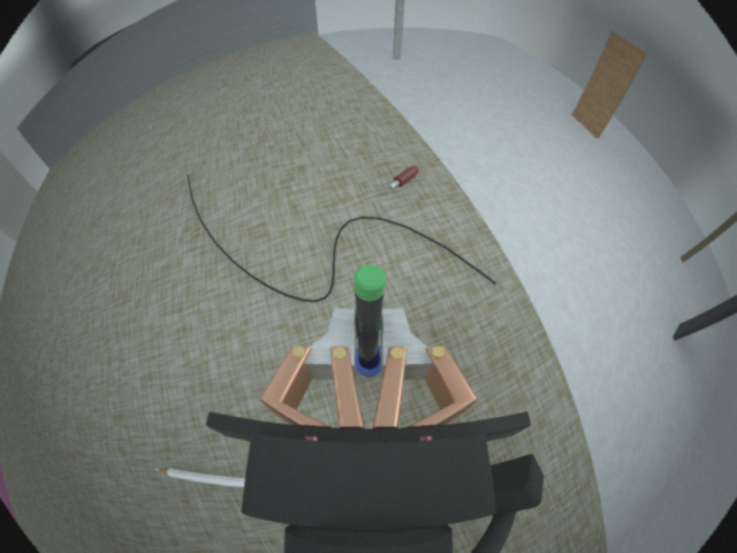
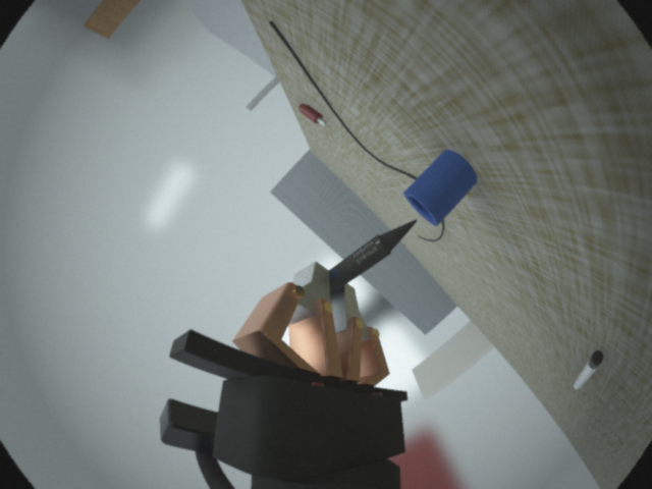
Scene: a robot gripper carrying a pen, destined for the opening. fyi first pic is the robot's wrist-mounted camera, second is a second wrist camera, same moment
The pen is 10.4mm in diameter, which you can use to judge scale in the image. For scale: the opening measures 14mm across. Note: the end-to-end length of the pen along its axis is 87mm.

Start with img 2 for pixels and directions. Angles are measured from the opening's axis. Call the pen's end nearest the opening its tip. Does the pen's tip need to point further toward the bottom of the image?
No
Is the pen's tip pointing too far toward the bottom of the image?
Yes
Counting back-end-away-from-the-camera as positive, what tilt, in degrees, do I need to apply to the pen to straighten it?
-8 degrees
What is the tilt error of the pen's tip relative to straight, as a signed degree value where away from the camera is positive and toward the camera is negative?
-8°
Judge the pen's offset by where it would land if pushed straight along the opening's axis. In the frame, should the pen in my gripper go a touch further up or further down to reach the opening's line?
up
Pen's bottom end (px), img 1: (367, 360)
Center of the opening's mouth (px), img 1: (369, 358)
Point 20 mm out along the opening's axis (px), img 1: (369, 354)
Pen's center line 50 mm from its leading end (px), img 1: (368, 325)
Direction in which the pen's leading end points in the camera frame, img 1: [-0.01, 0.59, 0.81]
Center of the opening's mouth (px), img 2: (420, 209)
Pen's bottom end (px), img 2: (416, 220)
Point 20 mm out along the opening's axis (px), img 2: (388, 241)
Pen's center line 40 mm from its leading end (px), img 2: (345, 271)
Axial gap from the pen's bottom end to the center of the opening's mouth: 5 mm
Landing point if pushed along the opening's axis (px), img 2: (424, 212)
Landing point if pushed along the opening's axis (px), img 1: (367, 361)
